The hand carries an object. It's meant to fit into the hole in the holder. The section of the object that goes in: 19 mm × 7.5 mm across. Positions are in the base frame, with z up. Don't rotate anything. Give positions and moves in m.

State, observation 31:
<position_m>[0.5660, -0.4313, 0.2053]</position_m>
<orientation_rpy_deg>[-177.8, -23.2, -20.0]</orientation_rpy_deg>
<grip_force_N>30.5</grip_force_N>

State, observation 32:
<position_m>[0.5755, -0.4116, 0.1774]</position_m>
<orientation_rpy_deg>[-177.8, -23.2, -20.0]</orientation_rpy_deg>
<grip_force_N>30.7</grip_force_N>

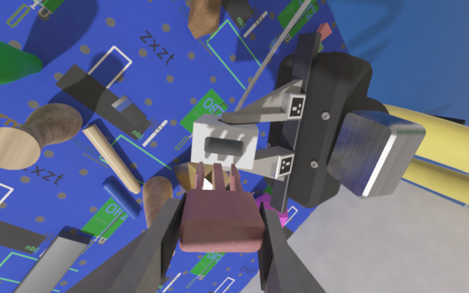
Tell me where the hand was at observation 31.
[0.5660, -0.4313, 0.2053]
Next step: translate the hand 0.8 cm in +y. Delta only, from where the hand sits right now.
[0.0000, 0.0080, 0.0000]
